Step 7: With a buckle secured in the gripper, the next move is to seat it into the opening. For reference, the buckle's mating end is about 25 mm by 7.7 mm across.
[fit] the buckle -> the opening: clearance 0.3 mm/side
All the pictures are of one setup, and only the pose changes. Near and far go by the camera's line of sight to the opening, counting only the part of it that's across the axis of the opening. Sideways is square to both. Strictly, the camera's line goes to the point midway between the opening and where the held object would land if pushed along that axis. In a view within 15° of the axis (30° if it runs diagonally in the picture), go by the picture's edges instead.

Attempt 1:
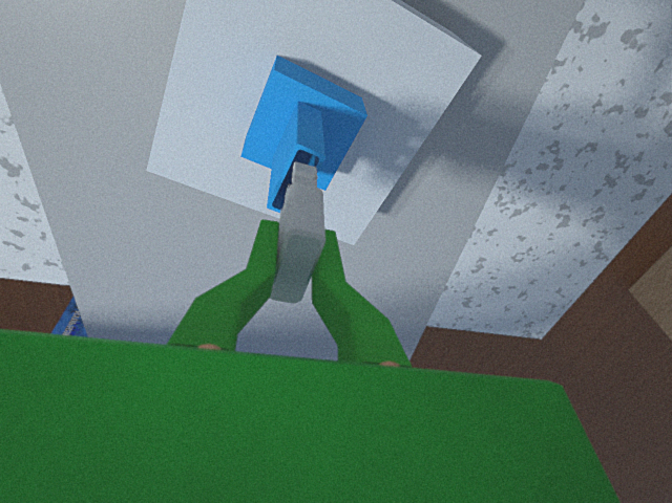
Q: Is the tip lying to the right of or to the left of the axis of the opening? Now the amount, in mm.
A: right, 1 mm
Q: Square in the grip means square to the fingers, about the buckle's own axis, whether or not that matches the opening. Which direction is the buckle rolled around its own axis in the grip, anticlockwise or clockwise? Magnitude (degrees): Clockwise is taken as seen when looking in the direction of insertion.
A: clockwise, 4°
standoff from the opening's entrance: 2 mm

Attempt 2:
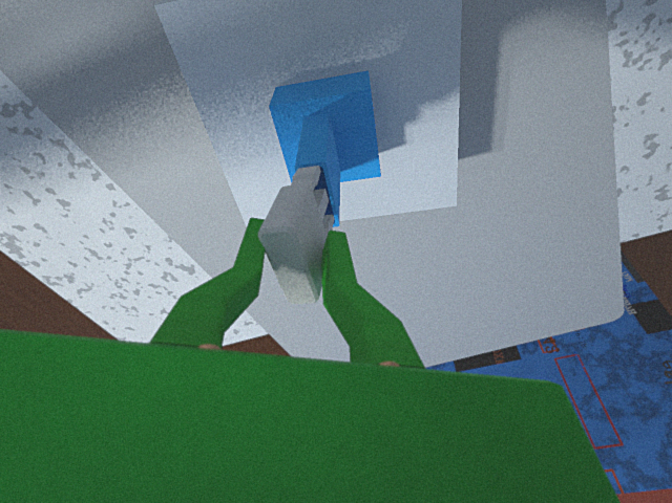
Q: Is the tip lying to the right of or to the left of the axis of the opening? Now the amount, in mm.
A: left, 1 mm
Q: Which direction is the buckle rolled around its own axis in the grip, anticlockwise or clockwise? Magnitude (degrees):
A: anticlockwise, 27°
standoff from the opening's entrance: 1 mm

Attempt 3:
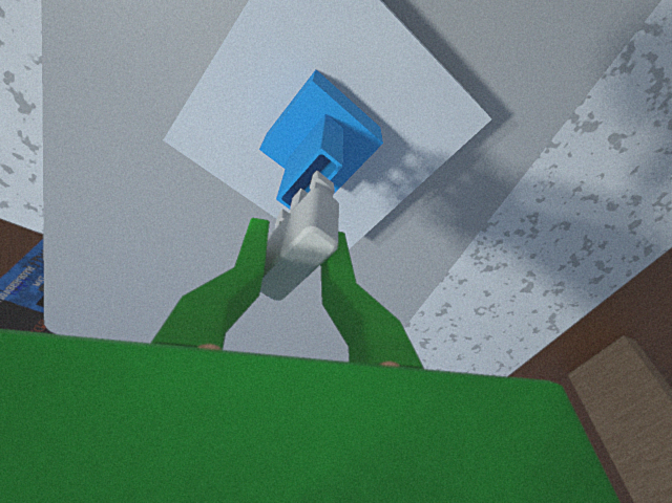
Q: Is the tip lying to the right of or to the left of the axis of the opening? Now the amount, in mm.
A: 0 mm
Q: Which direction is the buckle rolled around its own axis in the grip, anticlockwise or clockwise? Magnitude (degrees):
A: clockwise, 27°
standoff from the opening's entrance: 13 mm

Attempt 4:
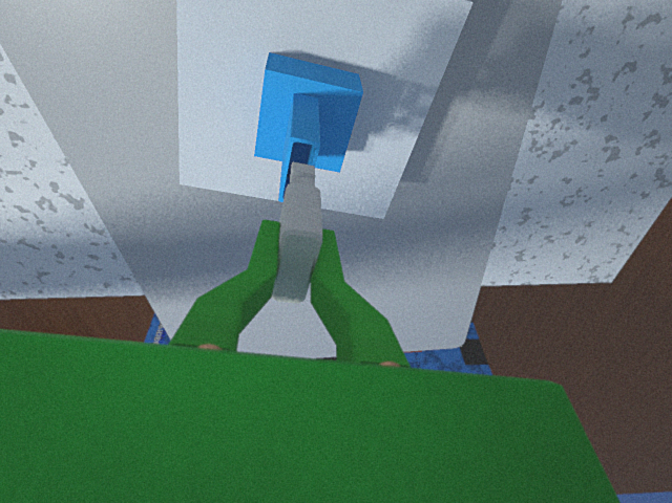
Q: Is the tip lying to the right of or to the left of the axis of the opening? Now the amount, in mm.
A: 0 mm
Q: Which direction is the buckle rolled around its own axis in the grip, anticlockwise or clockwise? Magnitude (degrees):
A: 0°
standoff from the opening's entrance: 12 mm

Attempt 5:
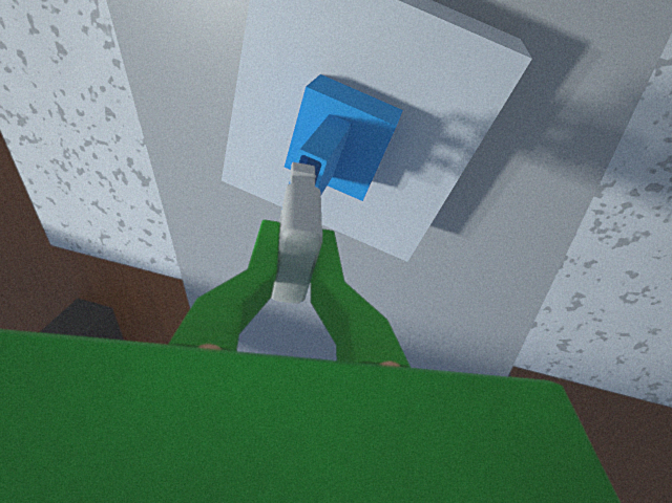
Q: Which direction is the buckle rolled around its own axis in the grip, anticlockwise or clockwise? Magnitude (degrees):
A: 0°
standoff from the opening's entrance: 9 mm

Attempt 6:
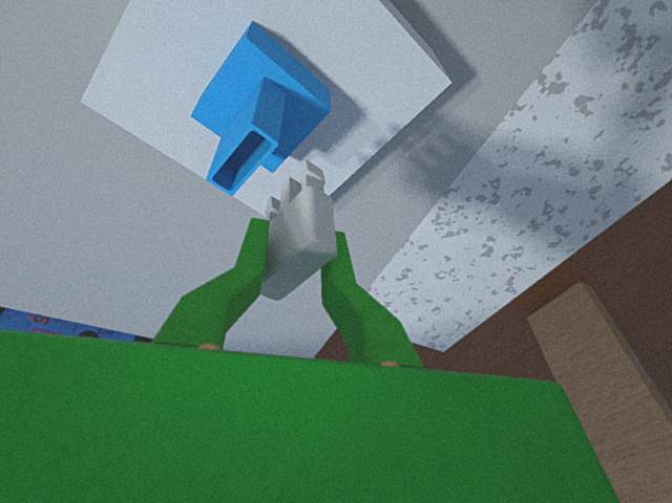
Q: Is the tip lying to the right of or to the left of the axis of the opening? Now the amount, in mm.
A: right, 19 mm
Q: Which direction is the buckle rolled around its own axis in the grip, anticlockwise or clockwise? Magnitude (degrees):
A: clockwise, 27°
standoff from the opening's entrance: 3 mm
